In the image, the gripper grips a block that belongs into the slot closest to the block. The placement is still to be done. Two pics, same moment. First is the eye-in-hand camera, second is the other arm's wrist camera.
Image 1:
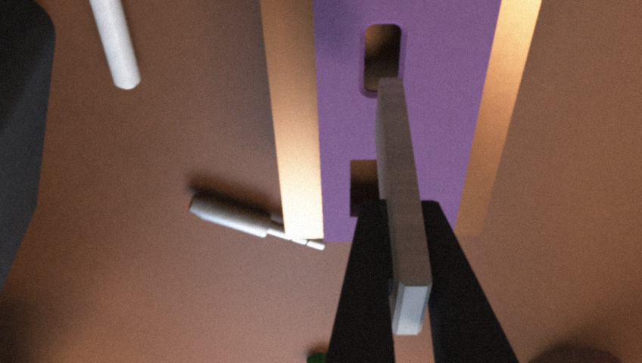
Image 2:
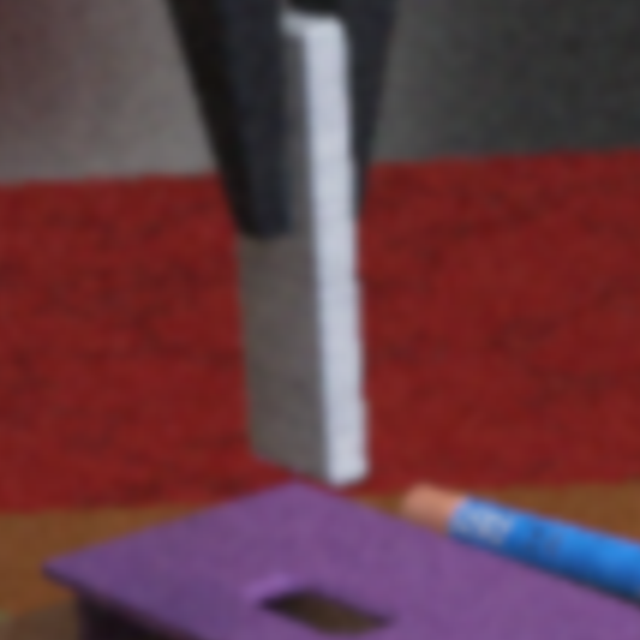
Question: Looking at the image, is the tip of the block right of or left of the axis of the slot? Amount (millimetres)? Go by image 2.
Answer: 0.5 mm left
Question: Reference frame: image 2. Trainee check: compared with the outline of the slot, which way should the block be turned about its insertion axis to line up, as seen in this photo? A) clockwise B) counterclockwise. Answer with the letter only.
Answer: B
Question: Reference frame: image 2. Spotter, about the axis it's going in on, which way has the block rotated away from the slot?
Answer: Clockwise
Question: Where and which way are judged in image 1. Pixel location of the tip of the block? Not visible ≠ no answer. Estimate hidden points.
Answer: (387, 105)
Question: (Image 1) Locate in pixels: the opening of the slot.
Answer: (382, 61)
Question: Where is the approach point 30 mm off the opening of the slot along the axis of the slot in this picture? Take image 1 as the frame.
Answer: (391, 141)
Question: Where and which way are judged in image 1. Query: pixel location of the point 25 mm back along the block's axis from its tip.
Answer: (396, 182)
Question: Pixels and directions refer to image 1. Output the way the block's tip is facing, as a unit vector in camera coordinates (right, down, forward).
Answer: [0.00, -0.73, 0.68]
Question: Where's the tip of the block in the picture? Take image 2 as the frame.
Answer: (307, 468)
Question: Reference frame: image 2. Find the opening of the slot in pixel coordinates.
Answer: (319, 604)
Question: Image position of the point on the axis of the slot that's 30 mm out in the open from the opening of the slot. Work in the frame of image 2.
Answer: (306, 381)
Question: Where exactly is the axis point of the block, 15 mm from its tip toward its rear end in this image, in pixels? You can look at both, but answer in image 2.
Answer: (300, 354)
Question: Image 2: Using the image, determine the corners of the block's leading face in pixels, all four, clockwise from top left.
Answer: (258, 457), (281, 450), (357, 480), (333, 487)
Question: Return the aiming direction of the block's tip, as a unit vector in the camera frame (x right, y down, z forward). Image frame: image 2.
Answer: [0.05, 0.90, 0.42]
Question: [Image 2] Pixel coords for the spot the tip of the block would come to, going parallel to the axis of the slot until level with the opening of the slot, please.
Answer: (315, 603)
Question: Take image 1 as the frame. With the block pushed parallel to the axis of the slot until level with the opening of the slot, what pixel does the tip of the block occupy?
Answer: (382, 58)
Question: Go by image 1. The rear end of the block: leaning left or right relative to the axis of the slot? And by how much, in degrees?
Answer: 0°
